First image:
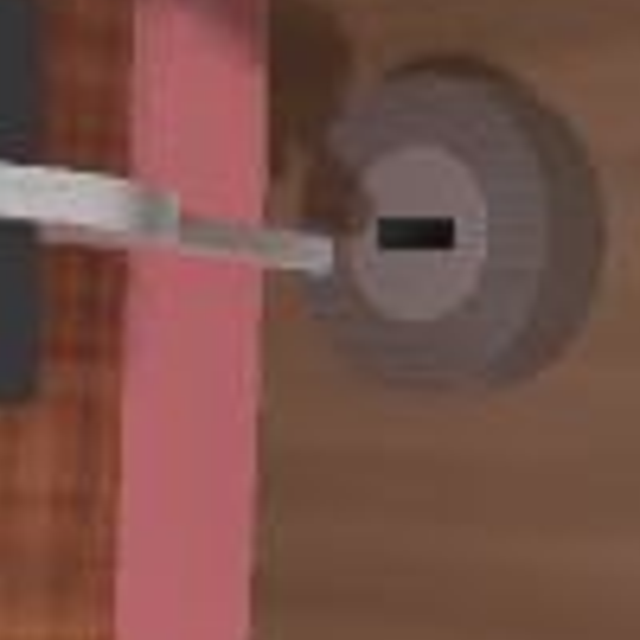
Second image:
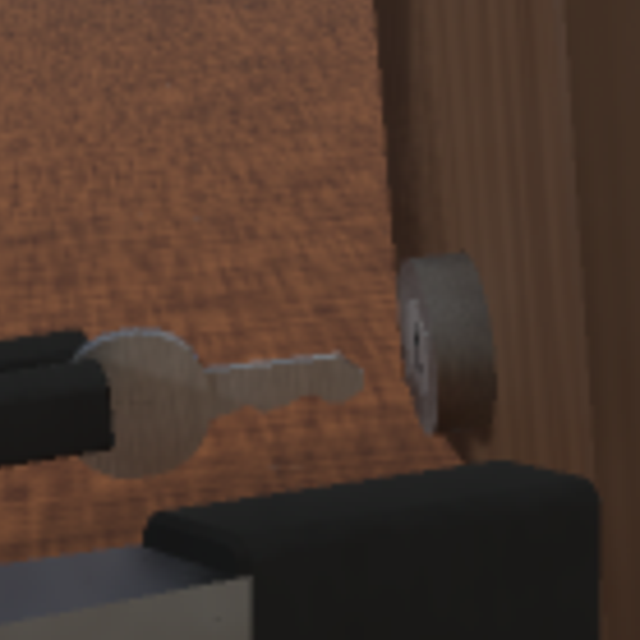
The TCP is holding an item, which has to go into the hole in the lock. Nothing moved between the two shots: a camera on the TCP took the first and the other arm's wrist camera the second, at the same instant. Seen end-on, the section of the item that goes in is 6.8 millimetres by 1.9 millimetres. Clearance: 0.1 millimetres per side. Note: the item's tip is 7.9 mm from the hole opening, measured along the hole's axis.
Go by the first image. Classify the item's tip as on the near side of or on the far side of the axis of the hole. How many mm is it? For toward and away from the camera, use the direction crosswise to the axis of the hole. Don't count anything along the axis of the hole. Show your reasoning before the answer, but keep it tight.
The first image: tip at (320,257), hole at (416,233)
The second image: tip at (363,377), hole at (417,347)
Let g be the gap along the axis, d the offset away from the first image's camera, and s the offset downward in the first image
s ≈ 2.1 mm
In the first image it looks 6.7 mm out along the axis: 0.61 g + 0.79 d - 0.01 s = 6.7
In the second image it looks 7.5 mm out along the axis: 0.98 g + 0.06 d - 0.17 s = 7.5
Solving: g = 7.9 mm, d = 2.4 mm
=> 2.4 mm to the far side
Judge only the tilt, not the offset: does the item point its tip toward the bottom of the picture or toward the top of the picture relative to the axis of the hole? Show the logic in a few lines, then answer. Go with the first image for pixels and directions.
Tip at (320,257)
30 mm back along its center line: (10,203)
If it were straight, that would be at (6,240)
The difference has a component of 36.6 px toward the top of the picture
At about 16.33 px/mm, that's 36.6 / 16.33 = 2.2 mm
Its tail end leans asin(2.2 / 30) = 4° that way, so its tip points toward the bottom of the picture
=> down
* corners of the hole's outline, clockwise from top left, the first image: (378,218), (455,217), (455,248), (377,248)
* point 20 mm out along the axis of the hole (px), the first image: (232,220)
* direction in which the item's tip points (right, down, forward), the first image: [0.77, 0.13, 0.63]
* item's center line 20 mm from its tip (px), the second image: (208,395)
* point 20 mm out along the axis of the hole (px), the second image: (266,367)
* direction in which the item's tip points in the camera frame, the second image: [0.99, -0.09, 0.13]
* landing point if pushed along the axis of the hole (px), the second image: (422,369)
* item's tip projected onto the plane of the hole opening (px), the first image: (388,260)
